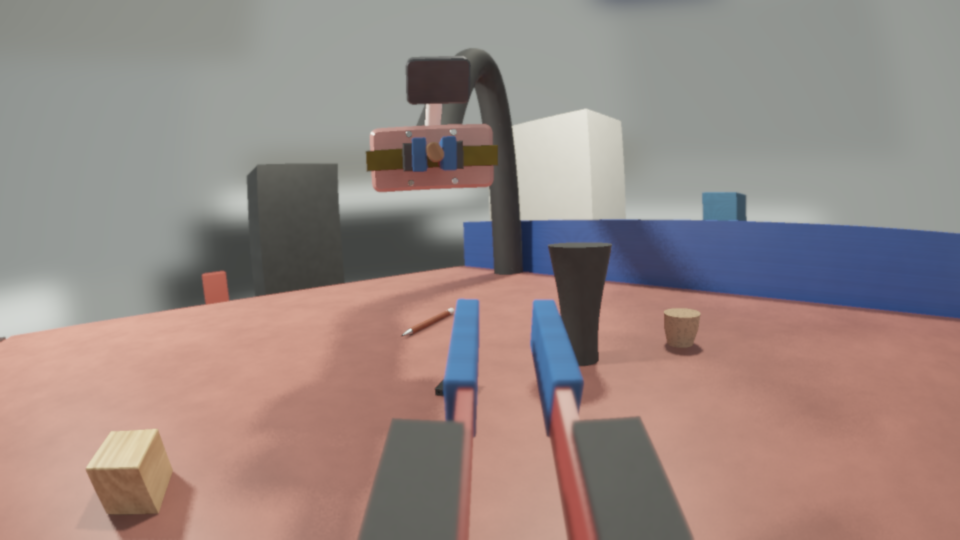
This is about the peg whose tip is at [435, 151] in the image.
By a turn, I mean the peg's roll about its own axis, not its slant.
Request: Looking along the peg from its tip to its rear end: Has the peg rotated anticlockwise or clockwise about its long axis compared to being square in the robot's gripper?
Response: Anticlockwise
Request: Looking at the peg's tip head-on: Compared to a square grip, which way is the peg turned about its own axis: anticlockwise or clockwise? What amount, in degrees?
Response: Anticlockwise, 25.4 degrees
